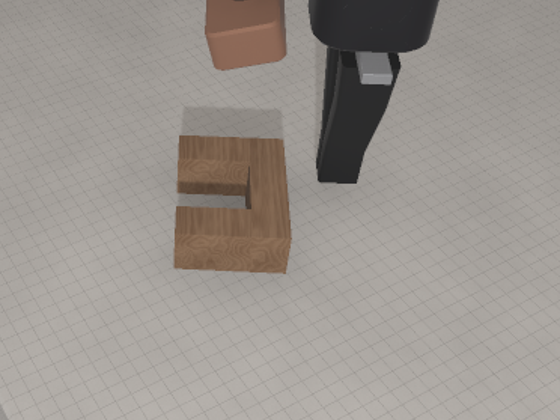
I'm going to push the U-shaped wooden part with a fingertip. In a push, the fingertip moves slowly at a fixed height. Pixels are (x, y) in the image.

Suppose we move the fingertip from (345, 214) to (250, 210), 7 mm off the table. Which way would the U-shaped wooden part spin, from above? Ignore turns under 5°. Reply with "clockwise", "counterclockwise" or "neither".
neither
